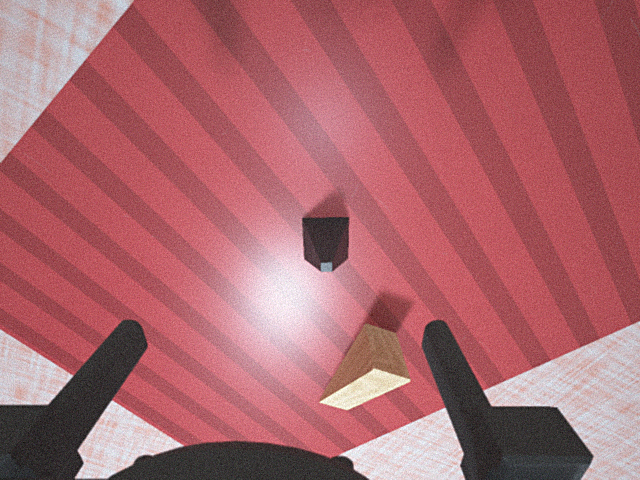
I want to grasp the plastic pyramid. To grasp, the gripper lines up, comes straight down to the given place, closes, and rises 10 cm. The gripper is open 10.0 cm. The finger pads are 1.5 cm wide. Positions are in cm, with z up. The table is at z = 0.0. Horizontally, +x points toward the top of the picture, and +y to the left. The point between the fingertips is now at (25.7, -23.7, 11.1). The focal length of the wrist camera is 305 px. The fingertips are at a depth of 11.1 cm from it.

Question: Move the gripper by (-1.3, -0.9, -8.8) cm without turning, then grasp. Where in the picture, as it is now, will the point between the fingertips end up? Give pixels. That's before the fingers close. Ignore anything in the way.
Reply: (315, 251)

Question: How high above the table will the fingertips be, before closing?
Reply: 2.4 cm

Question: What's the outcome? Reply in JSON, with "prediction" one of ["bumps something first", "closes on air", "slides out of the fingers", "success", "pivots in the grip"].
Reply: {"prediction": "success"}
